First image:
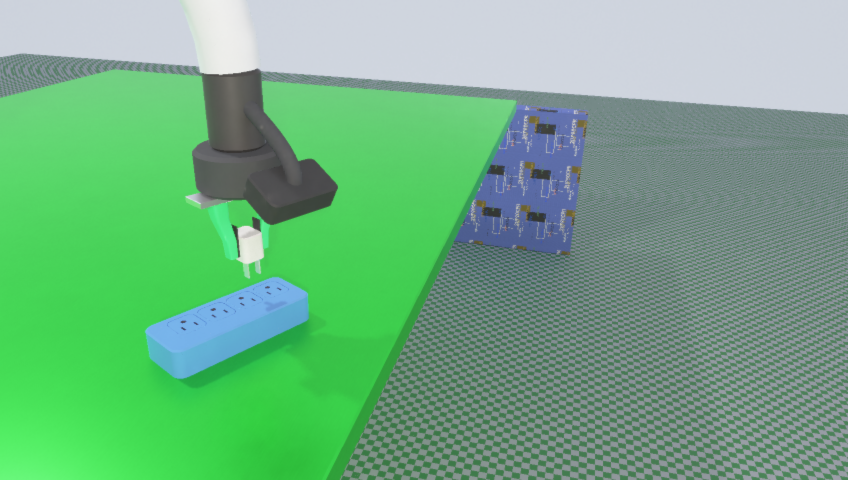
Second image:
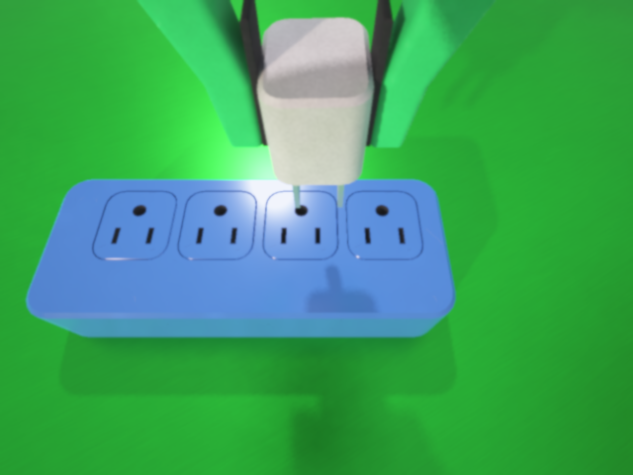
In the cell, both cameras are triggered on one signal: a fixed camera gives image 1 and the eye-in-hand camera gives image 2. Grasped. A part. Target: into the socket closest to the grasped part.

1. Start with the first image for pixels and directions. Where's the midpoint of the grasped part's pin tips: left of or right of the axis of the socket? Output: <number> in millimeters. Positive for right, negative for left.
7.0
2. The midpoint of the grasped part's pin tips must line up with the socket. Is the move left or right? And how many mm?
7.0 mm left
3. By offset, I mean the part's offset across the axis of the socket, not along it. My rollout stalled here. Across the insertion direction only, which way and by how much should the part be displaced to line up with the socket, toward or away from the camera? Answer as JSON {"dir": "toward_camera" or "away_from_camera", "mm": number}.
{"dir": "toward_camera", "mm": 1.2}
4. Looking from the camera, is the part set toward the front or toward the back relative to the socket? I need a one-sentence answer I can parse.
It is set toward the back.
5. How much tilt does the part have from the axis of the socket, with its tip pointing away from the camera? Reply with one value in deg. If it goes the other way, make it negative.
0.6
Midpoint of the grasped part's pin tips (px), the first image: (249, 273)
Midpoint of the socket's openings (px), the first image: (244, 300)
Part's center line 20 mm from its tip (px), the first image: (247, 255)
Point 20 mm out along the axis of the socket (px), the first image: (243, 282)
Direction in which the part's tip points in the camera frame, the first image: [-0.01, 0.91, 0.42]
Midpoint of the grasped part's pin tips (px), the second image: (318, 185)
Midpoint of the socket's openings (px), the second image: (301, 223)
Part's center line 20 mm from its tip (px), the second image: (317, 139)
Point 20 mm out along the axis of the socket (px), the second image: (298, 193)
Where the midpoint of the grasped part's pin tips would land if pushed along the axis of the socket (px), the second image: (318, 230)
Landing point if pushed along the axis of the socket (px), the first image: (252, 298)
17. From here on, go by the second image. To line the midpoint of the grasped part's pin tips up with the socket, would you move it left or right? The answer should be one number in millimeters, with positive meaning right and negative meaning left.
-6.5
